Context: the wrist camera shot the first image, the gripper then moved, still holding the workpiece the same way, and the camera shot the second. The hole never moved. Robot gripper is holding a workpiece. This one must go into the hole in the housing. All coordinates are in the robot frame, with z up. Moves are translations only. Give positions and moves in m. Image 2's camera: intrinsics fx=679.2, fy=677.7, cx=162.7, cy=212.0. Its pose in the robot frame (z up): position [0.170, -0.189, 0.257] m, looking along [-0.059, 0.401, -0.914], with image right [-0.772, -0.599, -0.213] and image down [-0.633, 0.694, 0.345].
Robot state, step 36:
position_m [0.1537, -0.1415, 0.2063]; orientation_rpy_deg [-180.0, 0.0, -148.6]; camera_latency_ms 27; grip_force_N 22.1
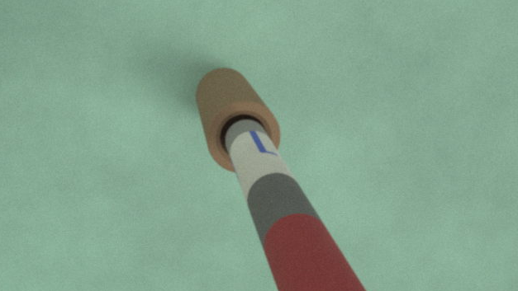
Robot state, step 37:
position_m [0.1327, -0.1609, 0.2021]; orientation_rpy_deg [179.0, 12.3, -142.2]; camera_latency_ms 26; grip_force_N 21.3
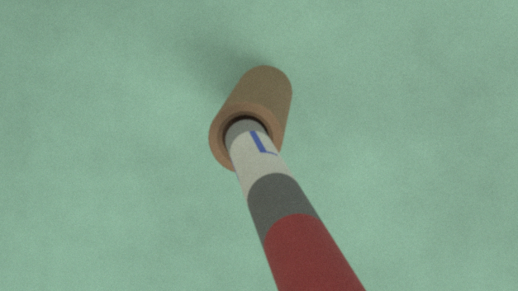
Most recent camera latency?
26 ms
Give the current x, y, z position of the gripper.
[0.1327, -0.1609, 0.2021]
